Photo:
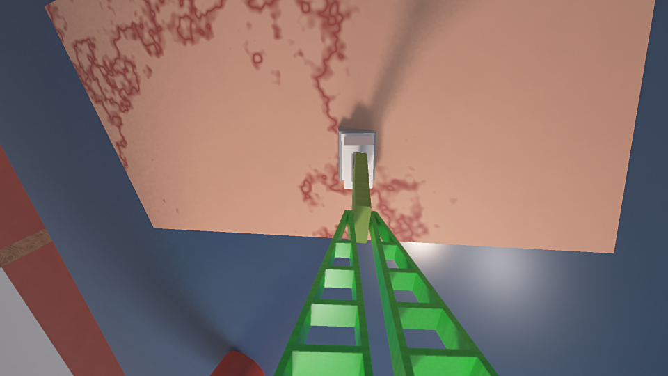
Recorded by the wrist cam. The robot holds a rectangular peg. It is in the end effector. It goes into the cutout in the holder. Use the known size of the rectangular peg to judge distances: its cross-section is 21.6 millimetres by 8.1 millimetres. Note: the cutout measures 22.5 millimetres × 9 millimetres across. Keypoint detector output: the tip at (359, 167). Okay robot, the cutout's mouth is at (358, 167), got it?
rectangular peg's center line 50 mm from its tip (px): (360, 203)
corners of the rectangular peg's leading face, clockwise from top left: (355, 152), (367, 153), (363, 181), (352, 180)
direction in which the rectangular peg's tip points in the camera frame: [0.06, -0.46, 0.89]
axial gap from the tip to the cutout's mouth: 9.6 mm
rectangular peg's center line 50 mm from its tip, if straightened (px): (364, 203)
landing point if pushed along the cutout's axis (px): (359, 161)

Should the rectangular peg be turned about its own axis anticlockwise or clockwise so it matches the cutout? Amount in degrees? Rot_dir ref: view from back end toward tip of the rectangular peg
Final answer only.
anticlockwise, 5 deg

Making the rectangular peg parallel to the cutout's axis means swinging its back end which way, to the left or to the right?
right

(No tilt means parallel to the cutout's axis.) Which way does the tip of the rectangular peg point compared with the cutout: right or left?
Right

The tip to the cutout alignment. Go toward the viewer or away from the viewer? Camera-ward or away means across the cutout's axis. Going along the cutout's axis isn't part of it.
away
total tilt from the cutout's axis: 2 deg
